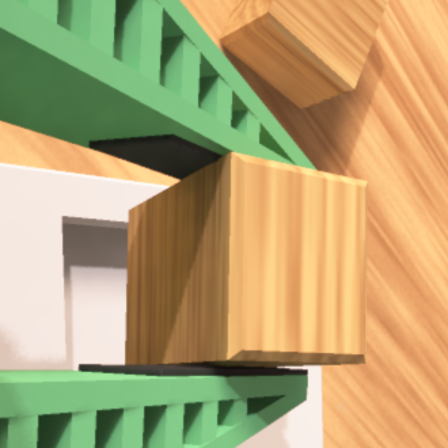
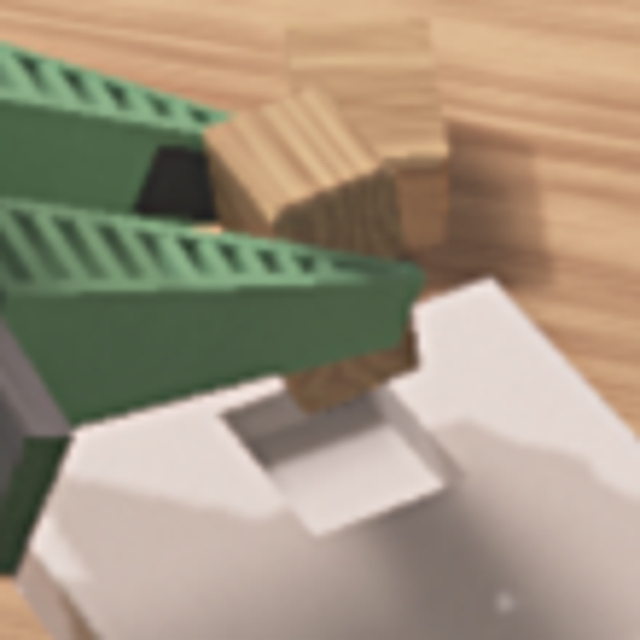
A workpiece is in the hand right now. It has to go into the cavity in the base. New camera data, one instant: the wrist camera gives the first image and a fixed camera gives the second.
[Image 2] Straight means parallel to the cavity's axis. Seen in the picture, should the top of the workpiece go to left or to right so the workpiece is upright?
right

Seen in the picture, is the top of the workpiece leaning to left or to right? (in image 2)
left

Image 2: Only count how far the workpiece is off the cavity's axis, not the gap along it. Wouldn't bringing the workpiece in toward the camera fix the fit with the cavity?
Yes

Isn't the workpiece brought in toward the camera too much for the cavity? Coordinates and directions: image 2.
No

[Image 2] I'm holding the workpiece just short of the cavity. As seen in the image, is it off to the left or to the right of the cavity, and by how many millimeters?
To the left, 1 mm

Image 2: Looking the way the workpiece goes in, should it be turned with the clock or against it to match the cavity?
Against it
